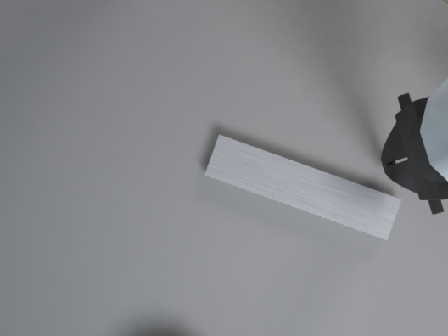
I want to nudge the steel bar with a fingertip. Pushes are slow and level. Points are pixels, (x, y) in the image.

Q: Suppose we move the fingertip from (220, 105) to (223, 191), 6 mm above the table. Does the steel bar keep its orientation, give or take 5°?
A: No.
